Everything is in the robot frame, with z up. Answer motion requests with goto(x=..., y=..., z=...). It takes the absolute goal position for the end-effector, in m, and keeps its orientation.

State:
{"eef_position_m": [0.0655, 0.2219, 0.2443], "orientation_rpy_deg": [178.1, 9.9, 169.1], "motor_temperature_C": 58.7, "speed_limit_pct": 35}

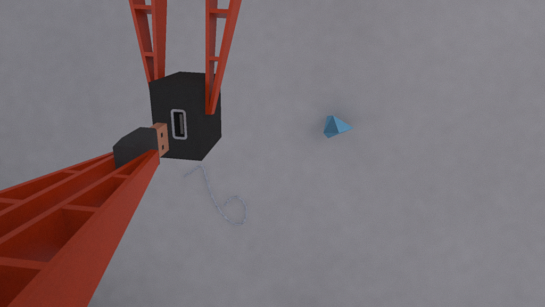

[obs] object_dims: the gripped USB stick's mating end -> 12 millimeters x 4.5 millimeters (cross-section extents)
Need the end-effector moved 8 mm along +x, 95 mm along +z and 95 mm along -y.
goto(x=0.0735, y=0.1269, z=0.3393)
